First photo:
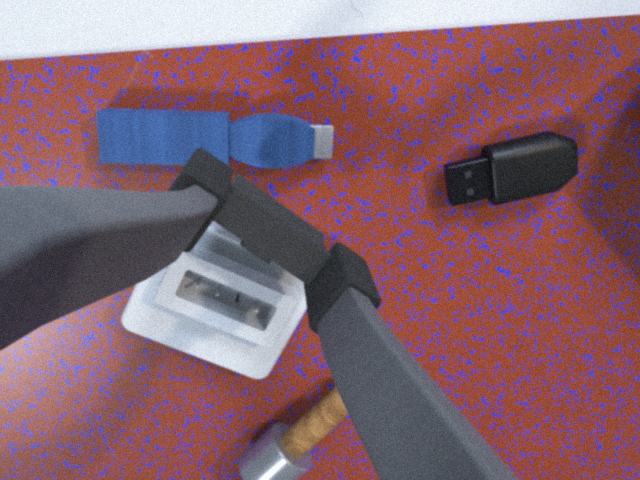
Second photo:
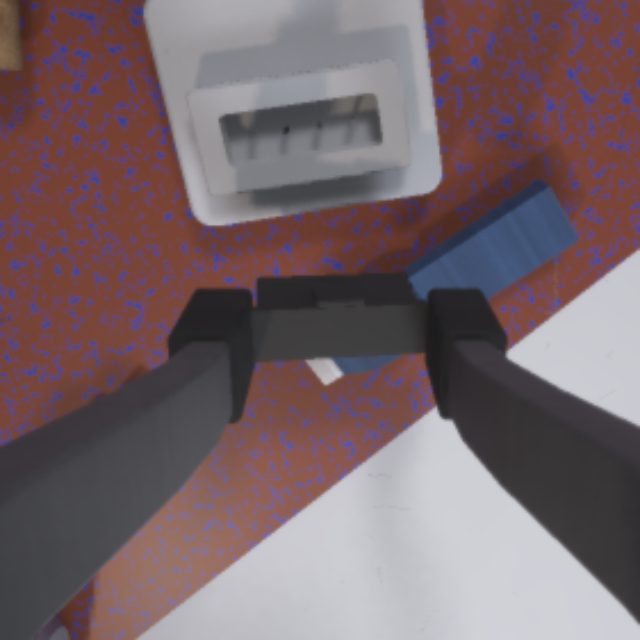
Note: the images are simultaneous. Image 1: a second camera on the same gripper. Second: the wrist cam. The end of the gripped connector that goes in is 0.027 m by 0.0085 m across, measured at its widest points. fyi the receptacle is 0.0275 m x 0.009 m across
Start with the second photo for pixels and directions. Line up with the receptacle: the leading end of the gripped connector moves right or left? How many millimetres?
Left, 4.0 mm

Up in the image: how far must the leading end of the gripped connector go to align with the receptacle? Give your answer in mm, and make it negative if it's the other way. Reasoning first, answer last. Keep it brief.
Leading end at (331, 296), receptacle at (302, 130)
Gap along the axis ≈ 4.3 mm
Pushed straight in, it lands at (331, 289)
Its miss has a component of 159.0 px down in the image
Scale that way ≈ 5.47 px/mm
Offset = 159.0 / 5.47 = 29.1 mm
=> 29.1

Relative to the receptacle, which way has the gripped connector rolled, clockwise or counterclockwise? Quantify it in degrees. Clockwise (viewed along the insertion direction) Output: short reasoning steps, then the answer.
Across its leading end, its midline runs from (256, 299) to (404, 293)
Matched to the receptacle, that would run from (258, 310) to (403, 282)
So it's rolled about 9° clockwise
=> Clockwise, 9°

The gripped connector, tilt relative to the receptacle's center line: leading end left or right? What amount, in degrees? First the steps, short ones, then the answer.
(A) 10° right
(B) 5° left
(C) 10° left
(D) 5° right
Leading end at (331, 296)
10 mm back along its center line: (337, 316)
If it were straight, that would be at (331, 314)
The difference has a component of 5.5 px right
At about 5.86 px/mm, that's 5.5 / 5.86 = 0.9 mm
Its back end leans asin(0.9 / 10) = 5° that way, so its leading end points left
=> B

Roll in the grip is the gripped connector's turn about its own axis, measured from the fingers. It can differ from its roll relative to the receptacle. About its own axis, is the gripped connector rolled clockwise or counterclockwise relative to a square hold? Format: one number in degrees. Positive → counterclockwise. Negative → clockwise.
0

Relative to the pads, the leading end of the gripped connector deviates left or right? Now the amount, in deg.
Left, 6°
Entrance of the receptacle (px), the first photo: (226, 301)
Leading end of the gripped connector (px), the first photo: (272, 217)
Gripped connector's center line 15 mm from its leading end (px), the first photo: (269, 233)
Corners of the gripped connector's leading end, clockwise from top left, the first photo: (238, 172), (324, 234), (305, 259), (219, 199)
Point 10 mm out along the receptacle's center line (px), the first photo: (223, 319)
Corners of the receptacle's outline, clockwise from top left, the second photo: (217, 115), (376, 91), (383, 144), (229, 168)
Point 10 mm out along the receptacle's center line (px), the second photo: (299, 137)
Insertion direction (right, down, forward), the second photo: [-0.09, -0.37, 0.92]
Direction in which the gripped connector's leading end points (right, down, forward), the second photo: [-0.19, -0.41, 0.89]
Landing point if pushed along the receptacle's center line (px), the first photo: (272, 212)

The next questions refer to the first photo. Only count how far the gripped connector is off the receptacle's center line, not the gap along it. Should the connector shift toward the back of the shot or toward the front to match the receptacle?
Toward the back
